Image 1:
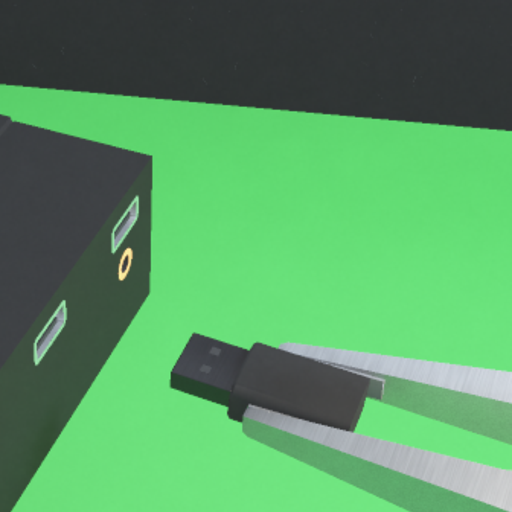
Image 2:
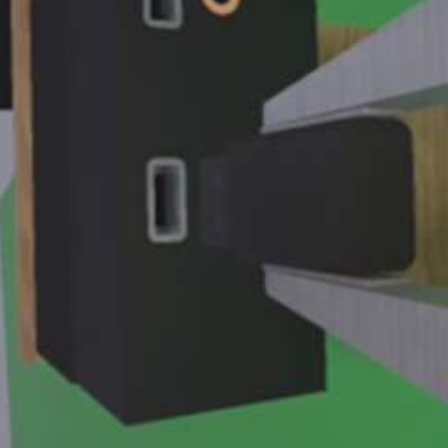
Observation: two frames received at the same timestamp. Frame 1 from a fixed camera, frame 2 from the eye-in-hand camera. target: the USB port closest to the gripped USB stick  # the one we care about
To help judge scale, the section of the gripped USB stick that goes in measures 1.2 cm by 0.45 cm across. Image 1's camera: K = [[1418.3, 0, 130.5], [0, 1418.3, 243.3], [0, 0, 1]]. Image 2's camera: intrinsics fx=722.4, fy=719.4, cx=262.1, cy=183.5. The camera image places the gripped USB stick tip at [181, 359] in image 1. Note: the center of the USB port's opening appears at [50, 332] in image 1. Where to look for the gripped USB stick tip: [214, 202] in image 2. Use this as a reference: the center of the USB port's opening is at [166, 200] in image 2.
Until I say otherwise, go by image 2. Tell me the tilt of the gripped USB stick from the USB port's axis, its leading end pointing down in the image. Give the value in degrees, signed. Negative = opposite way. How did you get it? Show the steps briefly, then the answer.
Leading end at [214, 202]
30 mm back along its center line: [349, 196]
If it were straight, that would be at [337, 199]
The difference has a component of 3.1 px up in the image
At about 9.86 px/mm, that's 3.1 / 9.86 = 0.3 mm
Its back end leans asin(0.3 / 30) = 1° that way, so its leading end points down in the image
=> 1

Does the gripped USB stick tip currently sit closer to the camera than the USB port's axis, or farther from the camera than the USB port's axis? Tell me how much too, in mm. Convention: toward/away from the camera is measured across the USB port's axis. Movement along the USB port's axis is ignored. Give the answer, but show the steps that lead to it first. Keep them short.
Image 2: leading end at [214, 202], USB port at [166, 200]
Image 1: leading end at [181, 359], USB port at [50, 332]
Let g be the gap along the axis, d the offset away from image 2's camera, and s the offset downward in image 2
s ≈ 0.5 mm
In image 2 it looks 6.4 mm out along the axis: 0.35 g + 0.94 d = 6.4
In image 1 it looks 25.3 mm out along the axis: 0.94 g + 0.24 d - 0.23 s = 25.3
Solving: g = 28.0 mm, d = -3.6 mm
=> Closer, 3.6 mm

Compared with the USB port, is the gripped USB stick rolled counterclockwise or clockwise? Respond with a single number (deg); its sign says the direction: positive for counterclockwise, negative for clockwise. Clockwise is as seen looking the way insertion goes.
-1

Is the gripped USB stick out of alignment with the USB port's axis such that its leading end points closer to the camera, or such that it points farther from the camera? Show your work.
Leading end at [214, 202]
30 mm back along its center line: [349, 196]
If it were straight, that would be at [337, 199]
The difference has a component of 12.3 px farther from the camera
At about 8.2 px/mm, that's 12.3 / 8.2 = 1.5 mm
Its back end leans asin(1.5 / 30) = 3° that way, so its leading end points closer to the camera
=> Closer
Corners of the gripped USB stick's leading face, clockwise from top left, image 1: [193, 331], [191, 348], [168, 388], [170, 371]
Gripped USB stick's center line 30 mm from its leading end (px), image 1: [332, 409]
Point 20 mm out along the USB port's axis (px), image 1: [143, 360]
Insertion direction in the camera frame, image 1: [-0.92, -0.25, 0.30]
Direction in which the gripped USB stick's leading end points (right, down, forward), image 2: [-0.52, 0.04, 0.86]
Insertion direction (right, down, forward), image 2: [-0.47, 0.03, 0.88]
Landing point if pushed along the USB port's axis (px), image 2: [146, 203]
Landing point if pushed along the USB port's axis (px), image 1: [48, 319]
